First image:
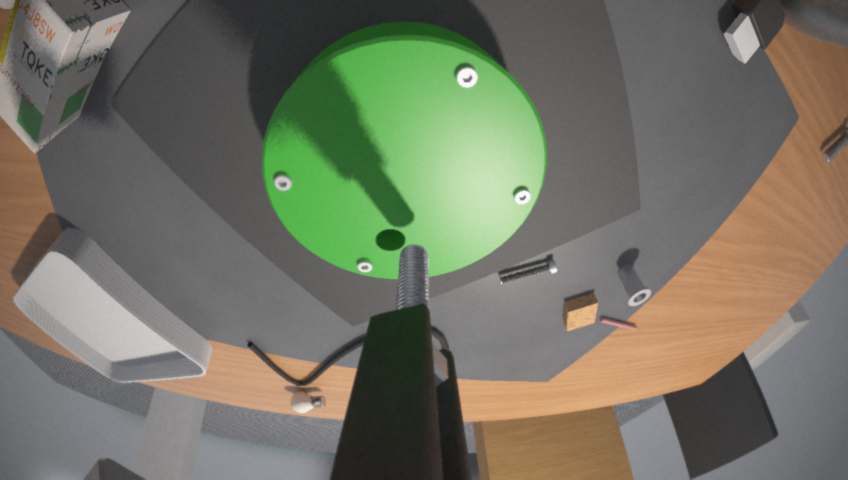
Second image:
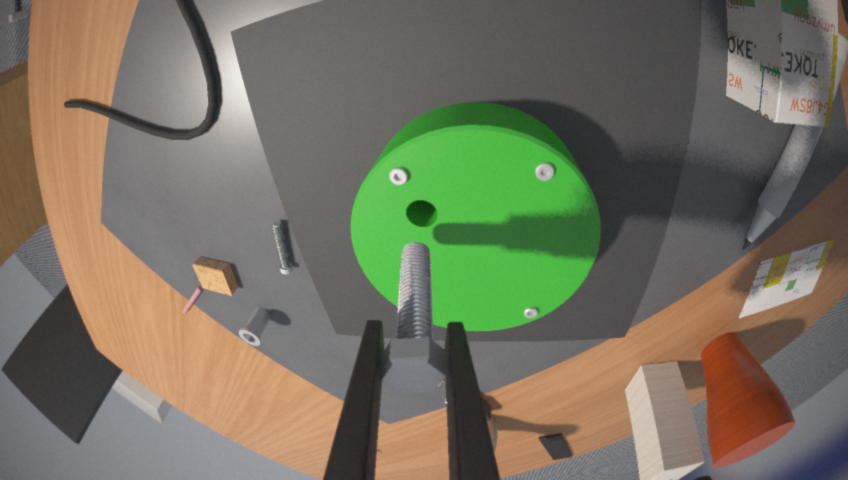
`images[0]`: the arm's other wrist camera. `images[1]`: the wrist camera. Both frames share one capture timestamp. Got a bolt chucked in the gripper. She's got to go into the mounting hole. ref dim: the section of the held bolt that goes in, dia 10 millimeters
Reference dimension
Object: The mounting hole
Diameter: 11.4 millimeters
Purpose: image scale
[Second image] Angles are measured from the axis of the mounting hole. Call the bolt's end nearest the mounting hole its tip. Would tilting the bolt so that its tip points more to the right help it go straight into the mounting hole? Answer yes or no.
yes

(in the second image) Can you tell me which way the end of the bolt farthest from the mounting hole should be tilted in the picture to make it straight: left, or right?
Left

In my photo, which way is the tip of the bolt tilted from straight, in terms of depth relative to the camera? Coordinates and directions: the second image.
Away from the camera

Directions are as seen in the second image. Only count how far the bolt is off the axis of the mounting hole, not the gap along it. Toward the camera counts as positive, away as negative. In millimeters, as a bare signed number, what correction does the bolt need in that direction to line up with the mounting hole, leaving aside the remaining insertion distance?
8.6

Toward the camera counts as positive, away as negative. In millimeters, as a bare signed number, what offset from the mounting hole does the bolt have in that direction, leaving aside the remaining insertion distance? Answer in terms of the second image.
-8.6
